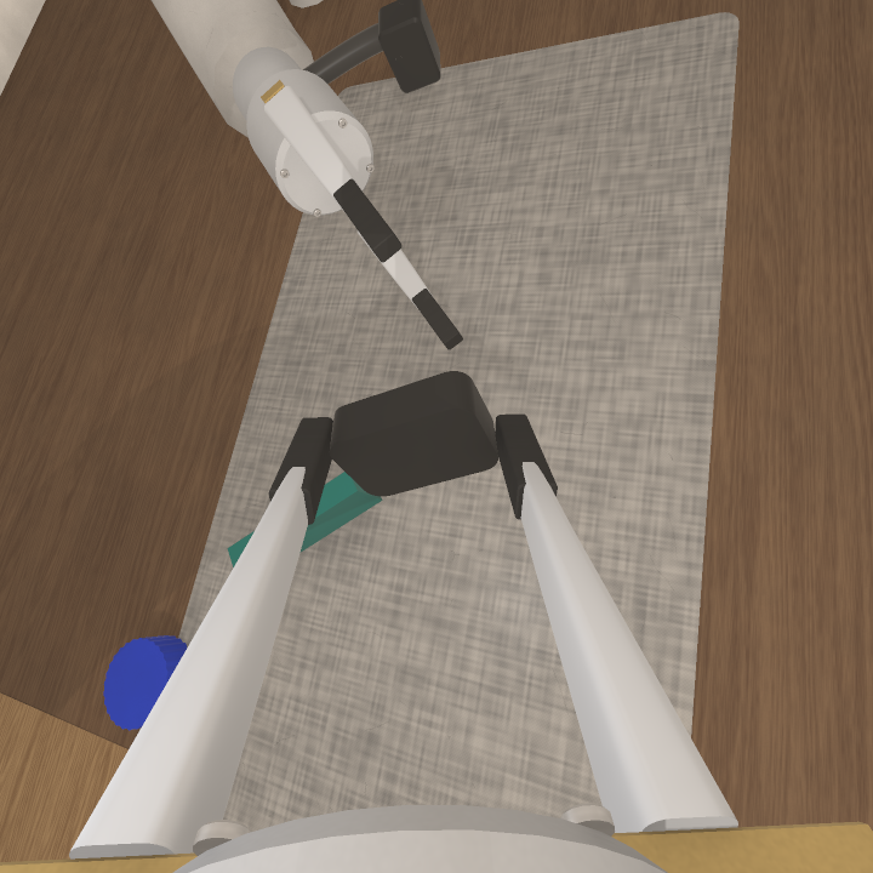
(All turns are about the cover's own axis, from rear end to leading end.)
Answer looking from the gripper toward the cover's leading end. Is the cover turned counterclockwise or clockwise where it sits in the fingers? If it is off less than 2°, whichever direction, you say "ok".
counterclockwise

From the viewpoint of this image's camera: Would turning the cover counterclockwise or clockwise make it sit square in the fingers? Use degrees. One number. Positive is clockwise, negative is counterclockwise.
24

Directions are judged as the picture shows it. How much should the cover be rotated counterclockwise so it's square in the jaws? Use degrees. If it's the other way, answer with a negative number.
-24
